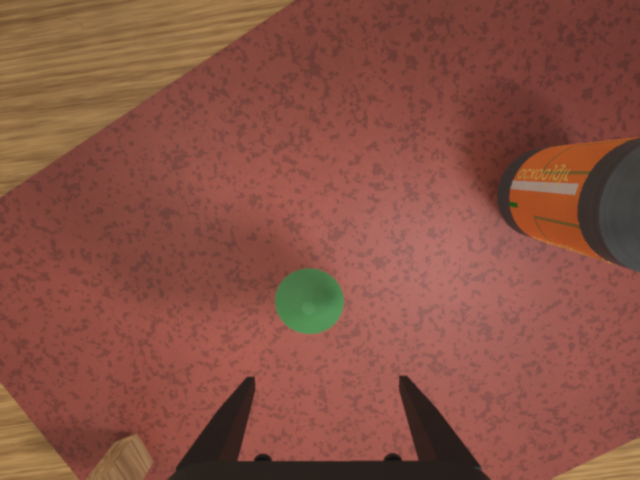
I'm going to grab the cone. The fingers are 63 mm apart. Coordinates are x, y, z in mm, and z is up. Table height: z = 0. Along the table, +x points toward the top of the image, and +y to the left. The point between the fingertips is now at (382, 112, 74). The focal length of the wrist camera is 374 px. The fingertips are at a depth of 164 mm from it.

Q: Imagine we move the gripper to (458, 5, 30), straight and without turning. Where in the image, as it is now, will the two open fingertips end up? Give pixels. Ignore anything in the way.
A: (473, 201) and (596, 200)

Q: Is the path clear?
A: No
